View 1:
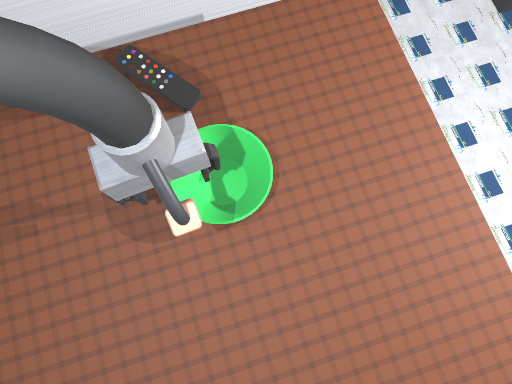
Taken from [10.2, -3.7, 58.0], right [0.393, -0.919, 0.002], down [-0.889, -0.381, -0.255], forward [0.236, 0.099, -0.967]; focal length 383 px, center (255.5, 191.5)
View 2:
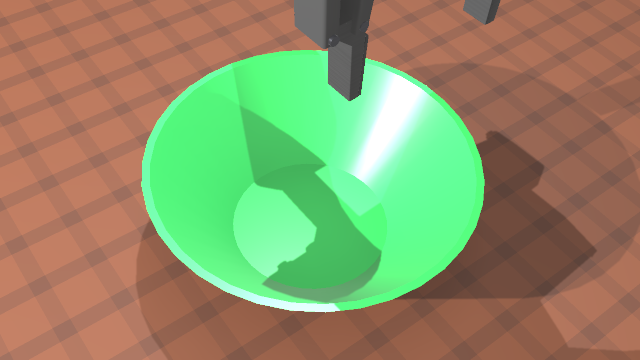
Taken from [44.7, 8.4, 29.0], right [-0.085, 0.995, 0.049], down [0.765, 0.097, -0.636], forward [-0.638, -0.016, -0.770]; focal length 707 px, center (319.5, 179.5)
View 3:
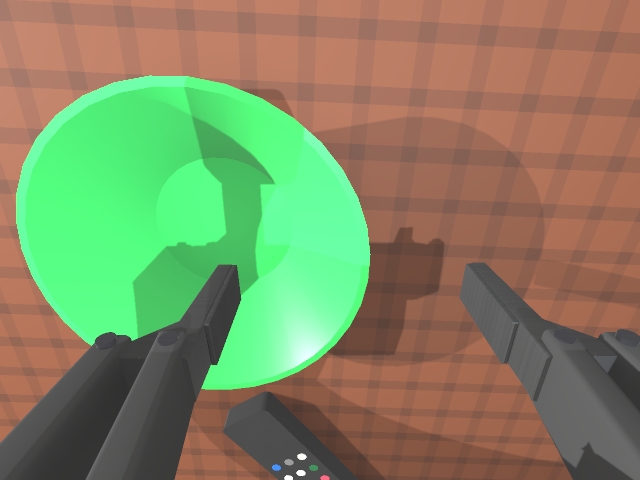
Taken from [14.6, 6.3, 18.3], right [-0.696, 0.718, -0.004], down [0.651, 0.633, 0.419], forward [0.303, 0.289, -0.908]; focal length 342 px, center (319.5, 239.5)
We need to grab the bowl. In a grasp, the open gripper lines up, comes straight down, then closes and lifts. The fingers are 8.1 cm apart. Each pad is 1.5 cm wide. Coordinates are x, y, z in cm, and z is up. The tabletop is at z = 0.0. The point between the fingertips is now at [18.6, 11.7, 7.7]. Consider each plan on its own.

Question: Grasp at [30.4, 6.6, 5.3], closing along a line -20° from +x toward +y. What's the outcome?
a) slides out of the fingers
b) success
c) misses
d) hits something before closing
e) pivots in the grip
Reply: c

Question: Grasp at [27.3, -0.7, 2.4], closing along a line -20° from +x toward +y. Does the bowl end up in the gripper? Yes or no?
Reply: No

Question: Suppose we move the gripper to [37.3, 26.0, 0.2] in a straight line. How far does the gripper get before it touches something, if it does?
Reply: About 8.7 cm
